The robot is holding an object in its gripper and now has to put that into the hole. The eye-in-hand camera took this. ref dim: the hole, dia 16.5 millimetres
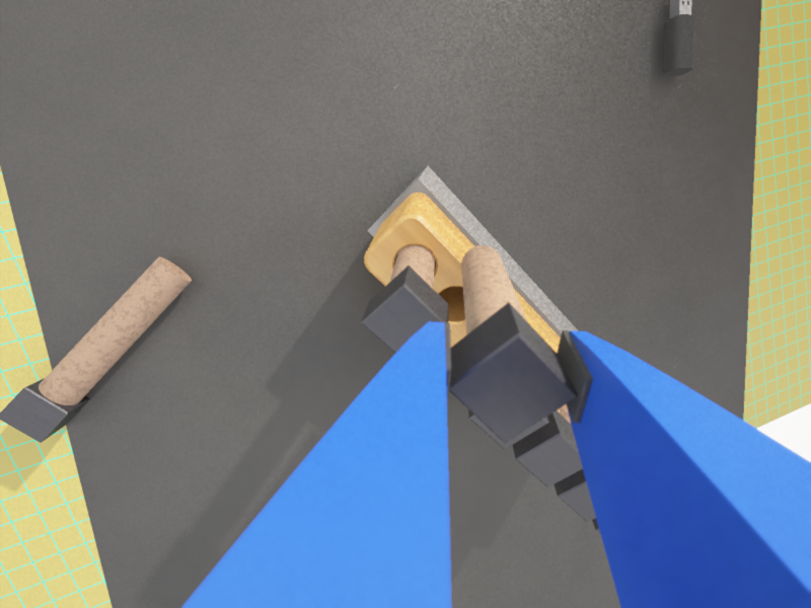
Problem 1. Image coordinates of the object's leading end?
[481, 265]
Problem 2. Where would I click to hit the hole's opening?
[455, 305]
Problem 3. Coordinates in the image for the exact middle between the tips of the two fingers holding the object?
[502, 346]
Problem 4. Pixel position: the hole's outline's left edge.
[435, 307]
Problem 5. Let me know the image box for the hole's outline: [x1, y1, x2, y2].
[435, 286, 475, 322]
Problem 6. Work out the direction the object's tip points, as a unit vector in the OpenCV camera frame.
[0.09, -0.40, 0.91]
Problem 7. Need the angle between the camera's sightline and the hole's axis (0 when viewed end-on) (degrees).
26°
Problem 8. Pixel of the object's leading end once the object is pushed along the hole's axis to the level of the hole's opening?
[480, 262]
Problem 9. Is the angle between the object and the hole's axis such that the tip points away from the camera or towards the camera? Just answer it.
Away
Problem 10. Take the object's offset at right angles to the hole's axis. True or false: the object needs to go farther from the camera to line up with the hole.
True
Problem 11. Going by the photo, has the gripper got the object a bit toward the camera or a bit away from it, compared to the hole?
A bit toward the camera, 16.7 mm.
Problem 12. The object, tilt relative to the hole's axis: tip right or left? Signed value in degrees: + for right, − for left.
0
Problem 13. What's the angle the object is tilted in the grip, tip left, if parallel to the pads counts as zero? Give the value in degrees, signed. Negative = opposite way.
-1
